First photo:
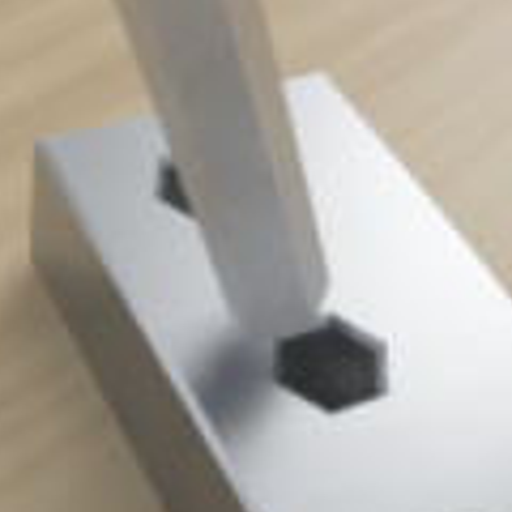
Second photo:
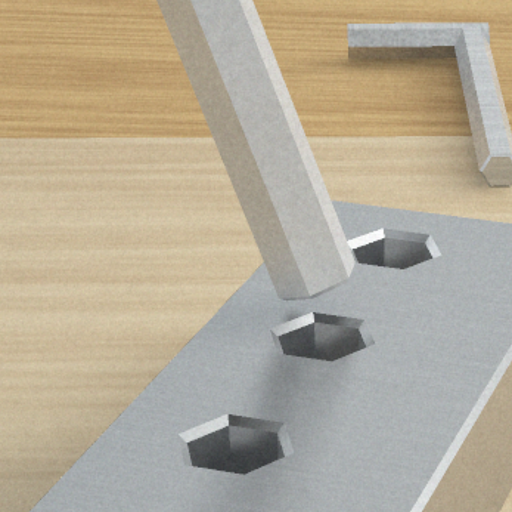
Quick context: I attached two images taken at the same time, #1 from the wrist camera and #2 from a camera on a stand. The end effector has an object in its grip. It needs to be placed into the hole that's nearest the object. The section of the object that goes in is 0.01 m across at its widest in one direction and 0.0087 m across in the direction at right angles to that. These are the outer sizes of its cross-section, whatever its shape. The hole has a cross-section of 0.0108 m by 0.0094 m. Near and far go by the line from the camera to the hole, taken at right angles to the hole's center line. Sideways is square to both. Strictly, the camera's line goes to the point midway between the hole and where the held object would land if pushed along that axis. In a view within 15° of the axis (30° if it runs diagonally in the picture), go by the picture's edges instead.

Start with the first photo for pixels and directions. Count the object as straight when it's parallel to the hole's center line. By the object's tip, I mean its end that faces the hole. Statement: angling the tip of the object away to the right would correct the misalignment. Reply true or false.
false

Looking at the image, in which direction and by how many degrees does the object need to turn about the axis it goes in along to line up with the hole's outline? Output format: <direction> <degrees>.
counterclockwise 18

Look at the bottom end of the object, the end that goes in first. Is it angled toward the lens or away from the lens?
away

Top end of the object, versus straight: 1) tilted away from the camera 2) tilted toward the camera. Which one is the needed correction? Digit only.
1

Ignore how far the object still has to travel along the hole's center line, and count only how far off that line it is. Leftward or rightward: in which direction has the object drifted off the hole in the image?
Leftward

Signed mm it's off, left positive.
6.1 mm

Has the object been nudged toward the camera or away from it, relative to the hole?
Away from it

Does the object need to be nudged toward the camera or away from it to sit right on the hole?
Toward it
